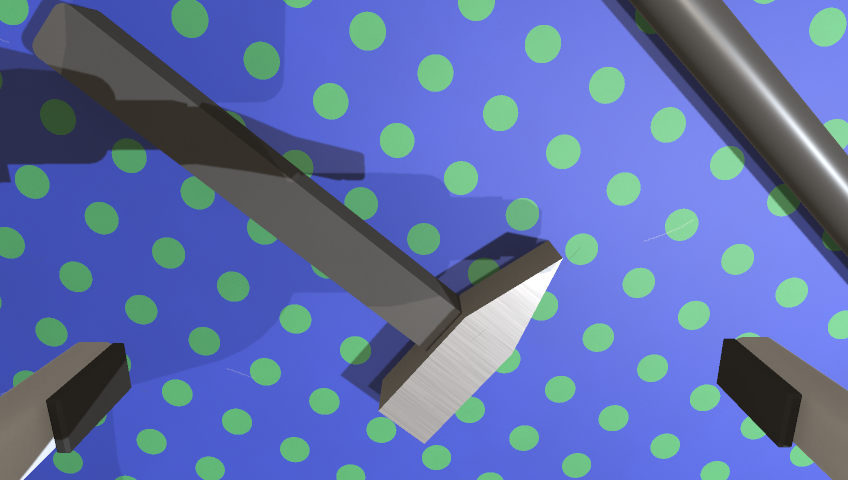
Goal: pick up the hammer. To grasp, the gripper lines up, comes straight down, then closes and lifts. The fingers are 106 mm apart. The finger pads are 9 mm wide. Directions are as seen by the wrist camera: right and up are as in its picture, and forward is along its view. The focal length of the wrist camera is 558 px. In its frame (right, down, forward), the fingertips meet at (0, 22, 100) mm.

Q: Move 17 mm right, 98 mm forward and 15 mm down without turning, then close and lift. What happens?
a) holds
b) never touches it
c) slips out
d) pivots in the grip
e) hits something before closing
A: a
